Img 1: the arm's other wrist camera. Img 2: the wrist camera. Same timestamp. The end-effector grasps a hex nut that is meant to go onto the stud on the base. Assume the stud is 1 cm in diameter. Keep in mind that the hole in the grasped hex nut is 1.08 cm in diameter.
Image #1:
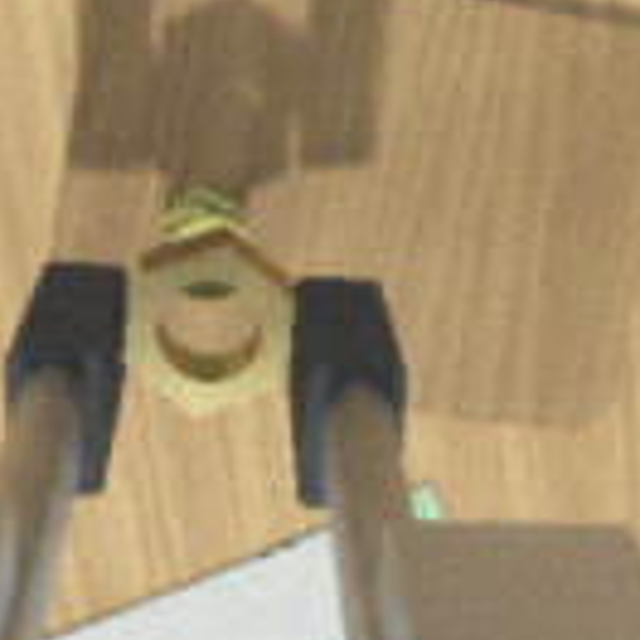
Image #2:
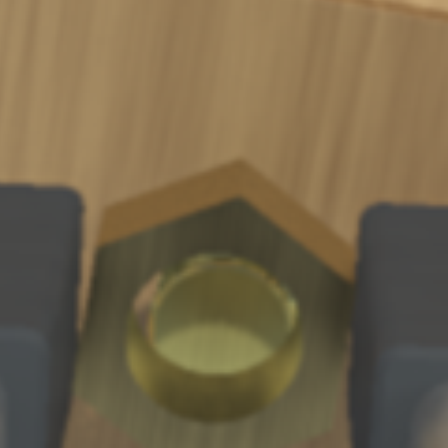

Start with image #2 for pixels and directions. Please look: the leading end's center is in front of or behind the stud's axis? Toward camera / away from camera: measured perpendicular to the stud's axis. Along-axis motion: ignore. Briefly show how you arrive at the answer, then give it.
Image #2: leading end at [217, 294], stud at [221, 332]
Image #1: leading end at [210, 306], stud at [209, 259]
Let g be the gap along the axis, d the offset away from image #2's camera, and s the offset to the right in image #2
s ≈ -0.9 mm
In image #2 it looks -2.3 mm out along the axis: 0.41 g + 0.91 d + 0.01 s = -2.3
In image #1 it looks 4.8 mm out along the axis: 0.23 g - 0.85 d - 0.47 s = 4.8
Solving: g = 3.6 mm, d = -4.2 mm
Answer: In front
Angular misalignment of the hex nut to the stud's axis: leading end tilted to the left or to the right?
Left
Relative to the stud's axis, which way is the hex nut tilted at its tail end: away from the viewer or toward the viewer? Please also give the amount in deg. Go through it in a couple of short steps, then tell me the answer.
Leading end at [217, 294]
10 mm back along its center line: [213, 348]
If it were straight, that would be at [200, 357]
The difference has a component of 12.1 px toward the viewer
At about 15.4 px/mm, that's 12.1 / 15.4 = 0.8 mm
Its tail end leans asin(0.8 / 10) = 5° that way, so its leading end points away from the viewer
Answer: Toward, 5°
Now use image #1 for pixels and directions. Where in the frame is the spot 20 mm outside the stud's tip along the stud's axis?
[222, 305]
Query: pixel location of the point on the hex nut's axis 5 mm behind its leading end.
[209, 321]
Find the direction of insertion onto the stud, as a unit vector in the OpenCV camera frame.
[-0.15, -0.13, 0.98]
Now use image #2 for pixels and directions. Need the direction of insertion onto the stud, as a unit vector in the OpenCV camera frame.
[0.02, -0.25, 0.97]
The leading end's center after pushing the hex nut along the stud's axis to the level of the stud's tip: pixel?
[223, 272]
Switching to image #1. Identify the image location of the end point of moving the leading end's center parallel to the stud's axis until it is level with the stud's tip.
[208, 297]
